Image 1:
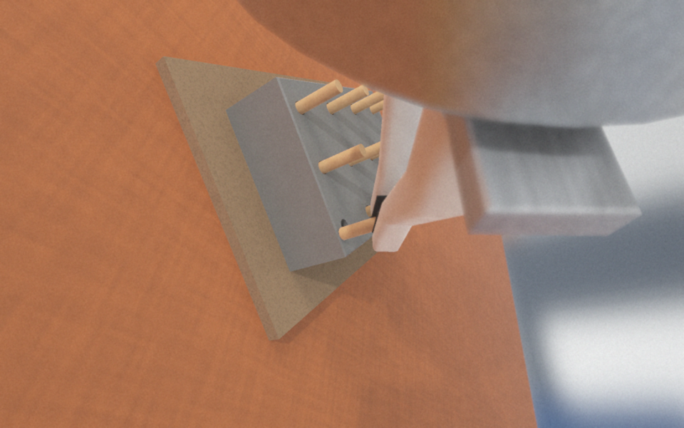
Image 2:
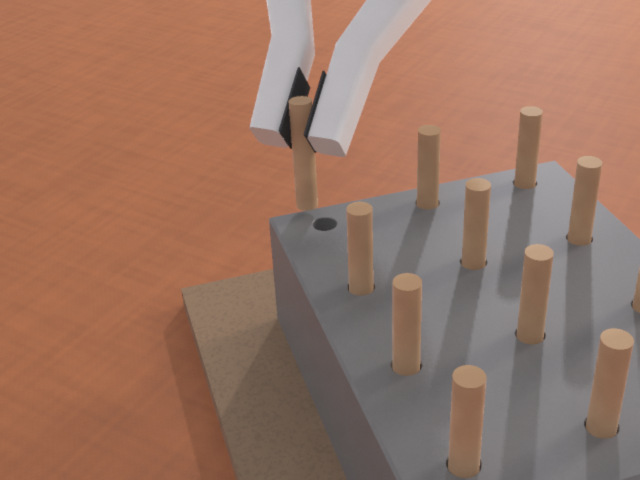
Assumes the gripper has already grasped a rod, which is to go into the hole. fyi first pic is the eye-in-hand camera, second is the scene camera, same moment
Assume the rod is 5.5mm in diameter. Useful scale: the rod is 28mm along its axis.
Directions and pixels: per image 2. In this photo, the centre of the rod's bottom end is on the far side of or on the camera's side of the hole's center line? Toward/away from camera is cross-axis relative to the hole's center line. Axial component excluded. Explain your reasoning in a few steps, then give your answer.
Image 2: tip at (307, 205), hole at (324, 223)
Image 1: tip at (342, 233), hole at (345, 225)
Let g be the gap along the axis, d the offset away from image 2's camera, and s the offset to the right in image 2
s ≈ -4.1 mm
In image 2 it looks 4.8 mm out along the axis: 0.84 g + 0.55 d + 0.01 s = 4.8
In image 1 it looks -1.9 mm out along the axis: 0.86 g - 0.5 d + 0.08 s = -1.9
Solving: g = 1.7 mm, d = 6.1 mm
So: far side
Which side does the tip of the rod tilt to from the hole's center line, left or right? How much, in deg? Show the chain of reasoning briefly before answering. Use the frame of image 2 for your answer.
Tip at (307, 205)
20 mm back along its center line: (302, 132)
If it were straight, that would be at (303, 134)
The difference has a component of 0.6 px left
At about 4.16 px/mm, that's 0.6 / 4.16 = 0.1 mm
Its tail end leans asin(0.1 / 20) = 0° that way
So: 0 deg
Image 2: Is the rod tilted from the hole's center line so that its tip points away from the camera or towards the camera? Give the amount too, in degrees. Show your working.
If it were straight, the rod would be seen about 58° from end-on
It's seen about 61° from end-on
Its tail end leans 61 - 58 = 3° away from the camera, so its tip points towards the camera
So: towards, 3 deg
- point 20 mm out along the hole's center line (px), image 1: (384, 213)
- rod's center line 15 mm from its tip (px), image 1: (372, 224)
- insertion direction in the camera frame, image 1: [-0.81, 0.27, 0.52]
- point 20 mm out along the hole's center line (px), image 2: (321, 152)
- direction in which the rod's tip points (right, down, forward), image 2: [0.05, 0.86, 0.50]
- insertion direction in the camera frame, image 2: [0.04, 0.83, 0.55]
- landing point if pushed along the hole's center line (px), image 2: (307, 211)
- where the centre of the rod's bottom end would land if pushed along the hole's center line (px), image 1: (339, 234)
